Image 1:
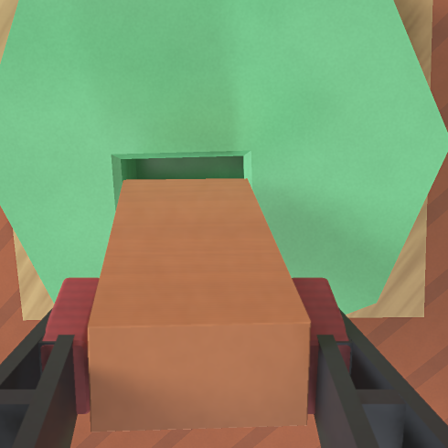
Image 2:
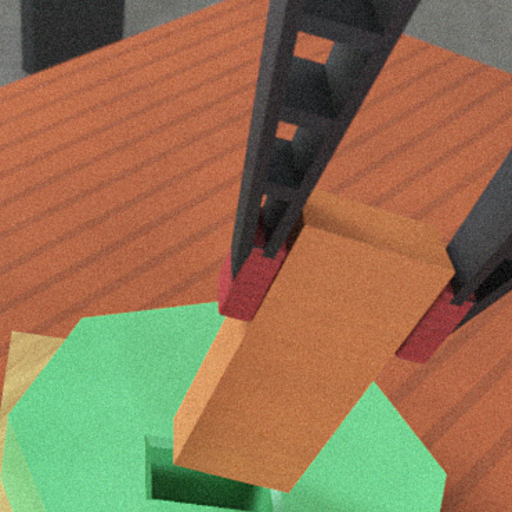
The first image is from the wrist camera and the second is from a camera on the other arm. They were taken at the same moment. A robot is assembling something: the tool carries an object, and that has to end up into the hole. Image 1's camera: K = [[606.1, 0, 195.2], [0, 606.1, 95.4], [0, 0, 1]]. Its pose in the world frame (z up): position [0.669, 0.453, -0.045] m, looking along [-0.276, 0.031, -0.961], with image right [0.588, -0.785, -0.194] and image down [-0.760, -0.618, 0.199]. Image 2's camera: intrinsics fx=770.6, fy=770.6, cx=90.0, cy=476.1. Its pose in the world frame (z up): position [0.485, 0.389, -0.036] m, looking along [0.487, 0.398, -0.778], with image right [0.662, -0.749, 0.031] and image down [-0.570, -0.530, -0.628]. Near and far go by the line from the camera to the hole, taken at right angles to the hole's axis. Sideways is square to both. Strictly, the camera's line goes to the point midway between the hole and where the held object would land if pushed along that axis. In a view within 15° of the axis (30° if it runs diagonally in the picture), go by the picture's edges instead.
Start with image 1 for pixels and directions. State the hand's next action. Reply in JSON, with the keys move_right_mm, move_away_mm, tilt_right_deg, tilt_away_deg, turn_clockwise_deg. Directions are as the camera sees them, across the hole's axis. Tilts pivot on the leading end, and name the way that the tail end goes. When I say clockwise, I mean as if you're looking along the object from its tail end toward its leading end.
{"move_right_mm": -1.7, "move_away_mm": -0.6, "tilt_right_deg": -6, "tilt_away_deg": 3, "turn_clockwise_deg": -3}
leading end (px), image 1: [185, 209]
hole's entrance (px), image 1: [182, 192]
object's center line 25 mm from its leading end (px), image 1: [189, 251]
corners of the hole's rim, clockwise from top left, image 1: [119, 161], [243, 158], [245, 223], [123, 225]
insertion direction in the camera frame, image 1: [0.06, -0.20, 0.98]
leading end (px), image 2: [229, 456]
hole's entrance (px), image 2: [213, 475]
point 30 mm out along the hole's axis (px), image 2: [250, 395]
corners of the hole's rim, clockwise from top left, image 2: [152, 441], [268, 457], [276, 510], [153, 494]
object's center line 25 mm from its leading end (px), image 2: [274, 385]
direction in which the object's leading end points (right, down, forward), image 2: [-0.27, 0.62, 0.73]
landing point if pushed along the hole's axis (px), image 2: [219, 479]
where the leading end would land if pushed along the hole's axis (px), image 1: [188, 196]
